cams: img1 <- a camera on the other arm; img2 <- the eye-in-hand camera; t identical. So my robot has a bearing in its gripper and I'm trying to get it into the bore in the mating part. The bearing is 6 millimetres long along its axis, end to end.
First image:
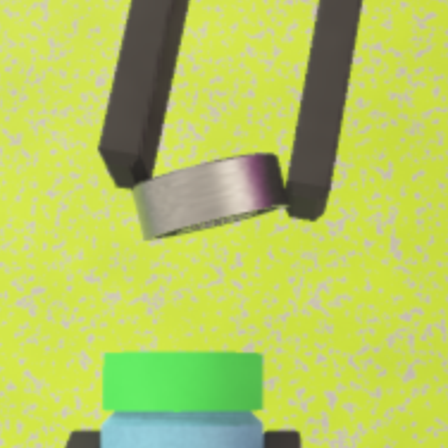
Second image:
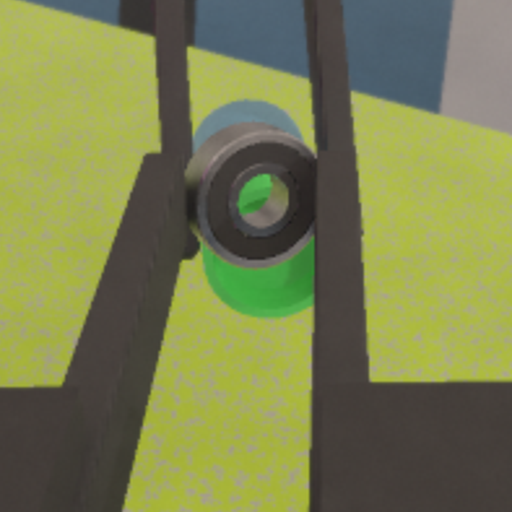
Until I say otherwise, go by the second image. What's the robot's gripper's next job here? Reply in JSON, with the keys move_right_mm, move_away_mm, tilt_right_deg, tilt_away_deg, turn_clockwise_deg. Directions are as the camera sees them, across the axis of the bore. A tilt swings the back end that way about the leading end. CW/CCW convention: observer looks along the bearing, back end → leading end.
{"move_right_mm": 1.3, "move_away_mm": 16.9, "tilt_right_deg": -15, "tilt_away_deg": 4, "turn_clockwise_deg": 0}
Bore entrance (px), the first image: [184, 354]
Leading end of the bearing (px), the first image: [216, 222]
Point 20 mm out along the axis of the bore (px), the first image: [185, 199]
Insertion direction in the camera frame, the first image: [0.00, 0.99, -0.13]
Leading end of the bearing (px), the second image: [247, 188]
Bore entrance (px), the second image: [275, 253]
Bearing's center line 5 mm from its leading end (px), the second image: [261, 198]
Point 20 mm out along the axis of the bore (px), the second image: [295, 326]
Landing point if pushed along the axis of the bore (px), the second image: [236, 147]
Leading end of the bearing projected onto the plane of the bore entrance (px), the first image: [216, 349]
